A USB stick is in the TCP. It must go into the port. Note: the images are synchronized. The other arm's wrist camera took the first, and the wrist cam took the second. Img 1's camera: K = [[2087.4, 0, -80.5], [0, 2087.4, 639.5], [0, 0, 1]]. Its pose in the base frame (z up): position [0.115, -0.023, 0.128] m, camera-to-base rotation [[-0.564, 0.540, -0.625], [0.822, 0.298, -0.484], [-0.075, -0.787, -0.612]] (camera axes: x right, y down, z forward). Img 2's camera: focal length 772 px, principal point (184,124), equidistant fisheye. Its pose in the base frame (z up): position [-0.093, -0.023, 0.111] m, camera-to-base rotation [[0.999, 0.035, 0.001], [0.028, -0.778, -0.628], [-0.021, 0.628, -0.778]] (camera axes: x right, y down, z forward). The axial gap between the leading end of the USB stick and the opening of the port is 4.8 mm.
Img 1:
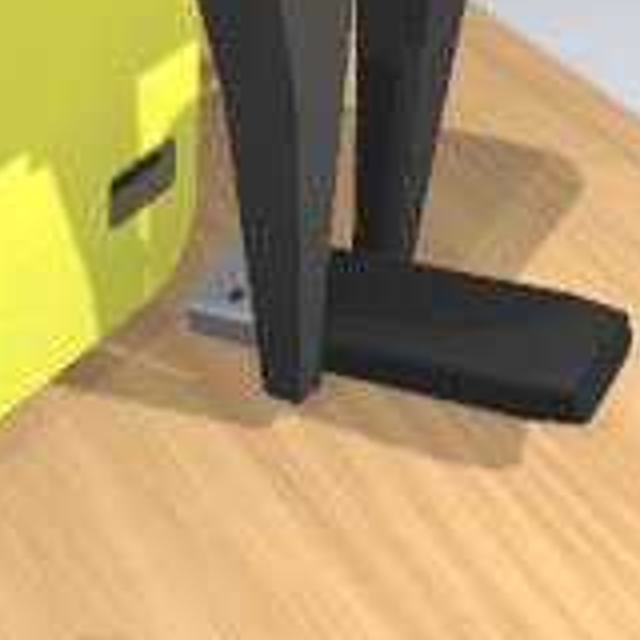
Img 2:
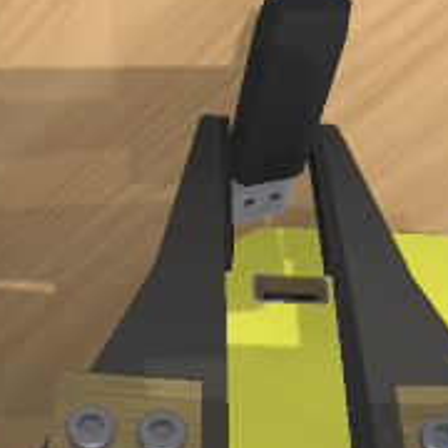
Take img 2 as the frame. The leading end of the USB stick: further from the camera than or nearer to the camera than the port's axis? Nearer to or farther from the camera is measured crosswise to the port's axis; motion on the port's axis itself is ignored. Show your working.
Img 2: tip at (251,210), port at (291,289)
Img 1: tip at (211,283), port at (142,182)
Let g be the gap along the axis, d the offset away from img 2's camera, and s the offset to the right in img 2
s ≈ -10.4 mm
In img 2 it looks 12.4 mm out along the axis: 0.65 g + 0.76 d + 0.04 s = 12.4
In img 1 it looks 9.3 mm across the axis (down is positive): 0.96 d + 0.29 s = 9.3
Solving: g = 4.7 mm, d = 12.8 mm
Answer: Further
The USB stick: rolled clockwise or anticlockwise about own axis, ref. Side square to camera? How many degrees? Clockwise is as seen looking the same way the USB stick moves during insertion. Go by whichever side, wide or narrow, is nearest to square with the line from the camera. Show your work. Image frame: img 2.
Across its tip, its midline runs from (222,216) to (280,204)
Square to the camera, that would run from (221,201) to (282,218)
So it's rolled about 35° anticlockwise
Answer: 35° anticlockwise
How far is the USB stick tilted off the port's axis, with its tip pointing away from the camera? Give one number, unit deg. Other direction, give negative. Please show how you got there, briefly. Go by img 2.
Tip at (251,210)
30 mm back along its center line: (285,90)
If it were straight, that would be at (276,80)
The difference has a component of 7.3 px nearer to the camera
At about 3.53 px/mm, that's 7.3 / 3.53 = 2.1 mm
Its back end leans asin(2.1 / 30) = 4° that way, so its tip points further from the camera
Answer: +4
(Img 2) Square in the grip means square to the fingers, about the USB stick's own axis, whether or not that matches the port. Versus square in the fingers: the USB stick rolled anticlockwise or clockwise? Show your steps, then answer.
Across its tip, its midline runs from (222,216) to (280,204)
Square in the fingers, that would run from (220,207) to (283,213)
So it's rolled about 21° anticlockwise
Answer: Anticlockwise
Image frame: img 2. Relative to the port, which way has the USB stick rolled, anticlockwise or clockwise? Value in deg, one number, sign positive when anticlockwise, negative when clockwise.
+21
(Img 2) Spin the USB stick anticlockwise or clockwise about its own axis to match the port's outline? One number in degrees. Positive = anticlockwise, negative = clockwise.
-21
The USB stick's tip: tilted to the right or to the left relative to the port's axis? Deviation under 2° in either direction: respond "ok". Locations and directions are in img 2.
Left
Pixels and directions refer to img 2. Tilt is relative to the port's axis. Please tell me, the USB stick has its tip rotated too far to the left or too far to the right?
Too far to the left.
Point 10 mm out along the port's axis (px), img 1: (219,201)
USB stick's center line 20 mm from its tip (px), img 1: (362,316)
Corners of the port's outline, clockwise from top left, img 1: (110,183), (172,139), (172,181), (111,227)
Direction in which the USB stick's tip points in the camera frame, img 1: [-0.76, -0.28, 0.59]
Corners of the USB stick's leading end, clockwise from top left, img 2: (218,207), (275,195), (285,212), (227,225)
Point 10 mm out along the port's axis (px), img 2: (301,252)
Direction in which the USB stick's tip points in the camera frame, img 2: [-0.12, 0.72, 0.69]
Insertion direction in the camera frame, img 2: [-0.08, 0.78, 0.63]
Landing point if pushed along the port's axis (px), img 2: (248,227)
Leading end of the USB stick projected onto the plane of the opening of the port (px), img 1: (176,273)
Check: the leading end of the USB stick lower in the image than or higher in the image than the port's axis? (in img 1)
Lower
